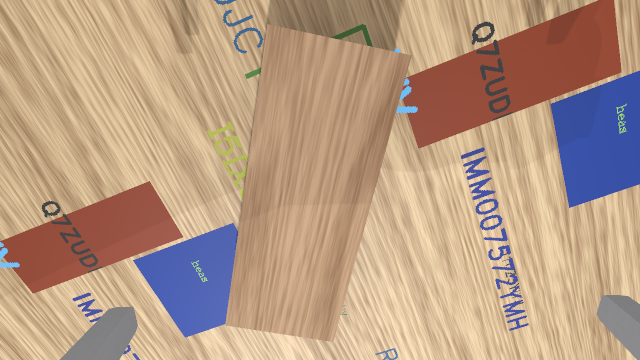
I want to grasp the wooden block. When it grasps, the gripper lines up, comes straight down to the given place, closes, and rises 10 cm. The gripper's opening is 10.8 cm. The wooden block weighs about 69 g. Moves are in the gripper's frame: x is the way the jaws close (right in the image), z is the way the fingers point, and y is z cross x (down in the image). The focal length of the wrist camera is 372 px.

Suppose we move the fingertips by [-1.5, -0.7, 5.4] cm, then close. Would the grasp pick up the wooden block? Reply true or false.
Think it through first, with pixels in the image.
Open fingertips: [158, 196] and [457, 189]
Their height above the table: 1.4 cm
Way in: clear.
The fingers overlap it by 1.1 cm from their tips.
Width at the pads: 4.4 cm
Once gripped, the pads press on it about 10° from head-on.
Weight: about 69 g
Center of mass: [306, 194], 0.1 cm horizontally from the middle of where it's gripped
The pads can hold that.
Answer: true
